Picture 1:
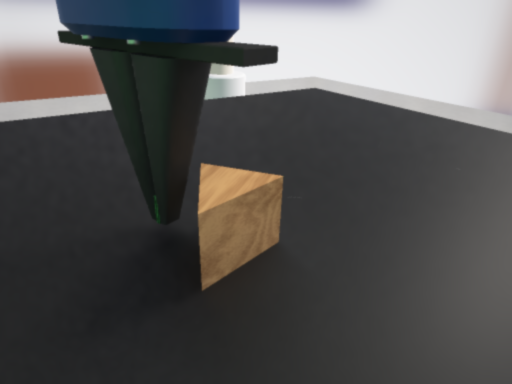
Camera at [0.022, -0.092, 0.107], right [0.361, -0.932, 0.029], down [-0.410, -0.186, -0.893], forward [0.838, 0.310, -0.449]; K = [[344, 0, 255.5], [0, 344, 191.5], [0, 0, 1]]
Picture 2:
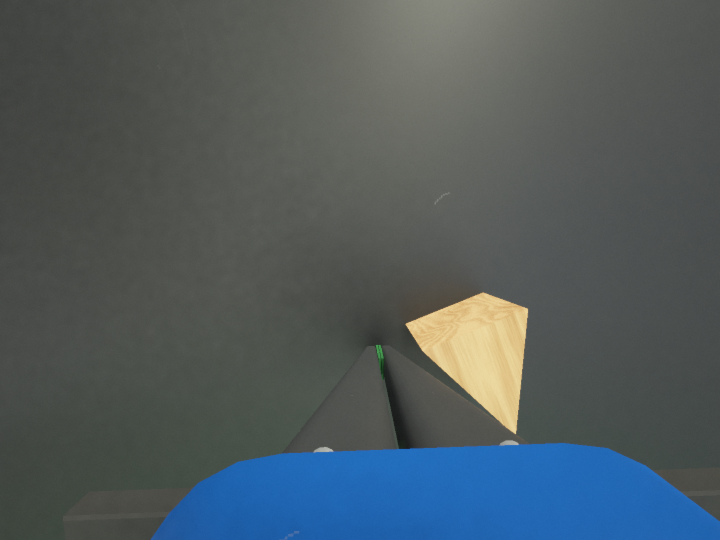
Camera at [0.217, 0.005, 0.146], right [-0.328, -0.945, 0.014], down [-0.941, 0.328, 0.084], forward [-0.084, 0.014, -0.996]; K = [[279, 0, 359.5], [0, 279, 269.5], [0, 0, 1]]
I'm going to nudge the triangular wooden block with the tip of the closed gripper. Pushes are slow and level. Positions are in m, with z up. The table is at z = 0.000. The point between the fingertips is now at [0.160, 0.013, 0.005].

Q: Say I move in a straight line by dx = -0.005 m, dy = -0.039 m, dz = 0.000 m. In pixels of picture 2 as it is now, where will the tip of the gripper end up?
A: [451, 338]

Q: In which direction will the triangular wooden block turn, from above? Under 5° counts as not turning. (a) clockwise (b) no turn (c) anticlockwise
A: a
